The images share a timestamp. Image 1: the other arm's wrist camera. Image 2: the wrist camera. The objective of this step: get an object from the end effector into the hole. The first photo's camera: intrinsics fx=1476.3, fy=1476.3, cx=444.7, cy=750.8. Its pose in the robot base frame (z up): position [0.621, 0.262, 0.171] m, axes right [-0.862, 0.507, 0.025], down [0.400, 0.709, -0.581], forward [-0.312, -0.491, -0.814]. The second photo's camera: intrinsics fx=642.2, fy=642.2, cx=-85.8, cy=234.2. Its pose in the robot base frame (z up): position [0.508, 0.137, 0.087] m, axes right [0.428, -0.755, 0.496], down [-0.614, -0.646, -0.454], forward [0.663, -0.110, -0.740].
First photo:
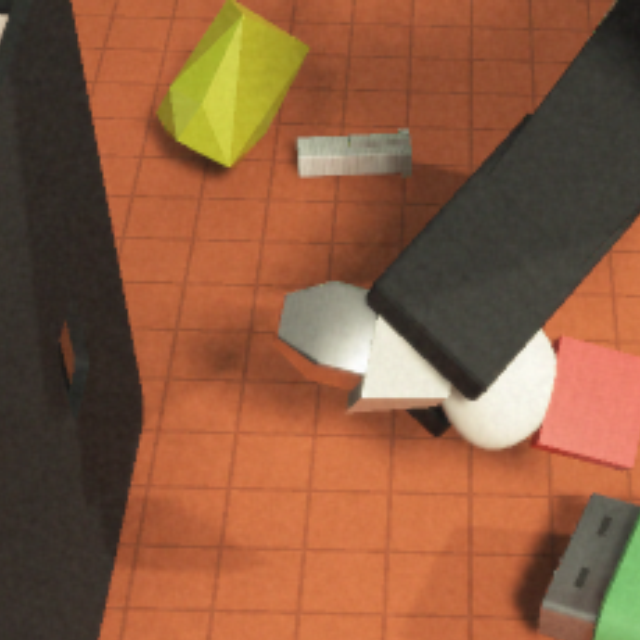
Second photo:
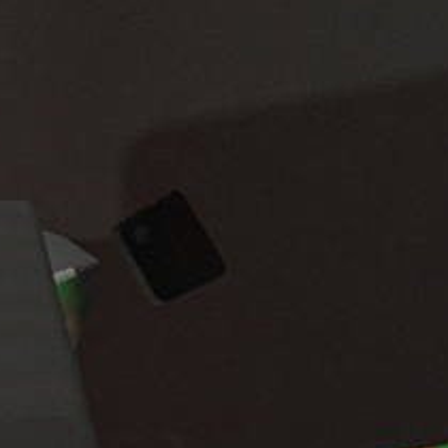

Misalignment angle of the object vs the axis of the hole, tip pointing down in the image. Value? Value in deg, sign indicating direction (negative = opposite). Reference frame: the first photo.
-13
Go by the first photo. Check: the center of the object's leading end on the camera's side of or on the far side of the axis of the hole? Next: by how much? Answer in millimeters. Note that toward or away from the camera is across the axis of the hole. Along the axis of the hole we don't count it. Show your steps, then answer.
The first photo: tip at [279, 319], hole at [74, 357]
The second photo: tip at [77, 271], hole at [164, 249]
Let g be the gap along the axis, d the offset away from the first photo's camera, and s the offset downward in the first photo
s ≈ -5.8 mm
In the first photo it looks 26.4 mm out along the axis: 0.97 g + 0.24 d = 26.4
In the second photo it looks -1.0 mm across the axis (down is positive): 0.85 d - 0.53 s = -1.0
Solving: g = 28.4 mm, d = -4.8 mm
Answer: 4.8 mm to the camera's side
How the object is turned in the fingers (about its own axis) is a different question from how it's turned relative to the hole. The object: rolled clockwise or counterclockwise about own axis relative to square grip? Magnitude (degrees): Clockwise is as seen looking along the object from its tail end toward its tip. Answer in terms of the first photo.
6° counterclockwise
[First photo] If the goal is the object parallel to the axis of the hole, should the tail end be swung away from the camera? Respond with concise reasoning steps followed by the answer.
If it were straight, the object would be seen about 84° from end-on
It's seen about 94° from end-on
Its tail end leans 94 - 84 = 10° away from the camera, so its tip points towards the camera
Answer: No
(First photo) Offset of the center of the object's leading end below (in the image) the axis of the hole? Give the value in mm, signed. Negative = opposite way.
-5.8
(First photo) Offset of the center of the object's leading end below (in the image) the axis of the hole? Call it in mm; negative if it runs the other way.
-5.8
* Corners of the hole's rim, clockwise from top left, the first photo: [73, 287], [90, 363], [75, 426], [57, 350]
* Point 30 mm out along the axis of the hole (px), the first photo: [295, 365]
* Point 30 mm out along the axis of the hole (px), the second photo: [21, 304]
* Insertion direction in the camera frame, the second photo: [0.76, -0.18, 0.62]
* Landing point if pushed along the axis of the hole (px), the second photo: [210, 223]
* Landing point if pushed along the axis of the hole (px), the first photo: [64, 312]
